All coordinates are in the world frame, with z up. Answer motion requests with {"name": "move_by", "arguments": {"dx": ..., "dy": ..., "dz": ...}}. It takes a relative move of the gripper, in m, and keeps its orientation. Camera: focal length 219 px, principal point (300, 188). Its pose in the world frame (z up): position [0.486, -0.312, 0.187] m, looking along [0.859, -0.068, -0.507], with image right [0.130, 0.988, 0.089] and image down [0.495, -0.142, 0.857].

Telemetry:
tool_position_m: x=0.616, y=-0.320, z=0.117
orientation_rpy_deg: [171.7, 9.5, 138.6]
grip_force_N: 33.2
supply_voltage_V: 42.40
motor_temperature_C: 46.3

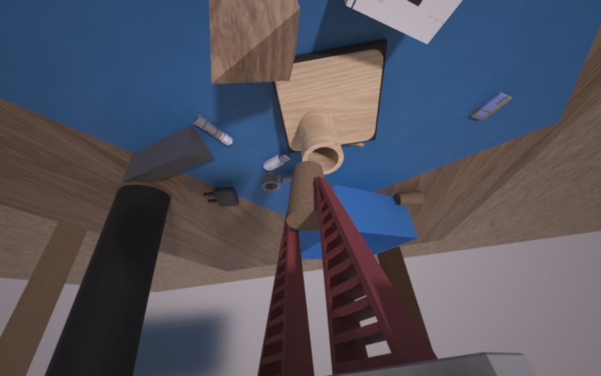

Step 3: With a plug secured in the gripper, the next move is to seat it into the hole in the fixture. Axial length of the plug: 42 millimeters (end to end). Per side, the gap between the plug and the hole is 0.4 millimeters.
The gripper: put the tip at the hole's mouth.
{"name": "move_by", "arguments": {"dx": 0.016, "dy": 0.013, "dz": -0.020}}
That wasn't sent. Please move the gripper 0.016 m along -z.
{"name": "move_by", "arguments": {"dx": 0.000, "dy": 0.000, "dz": -0.016}}
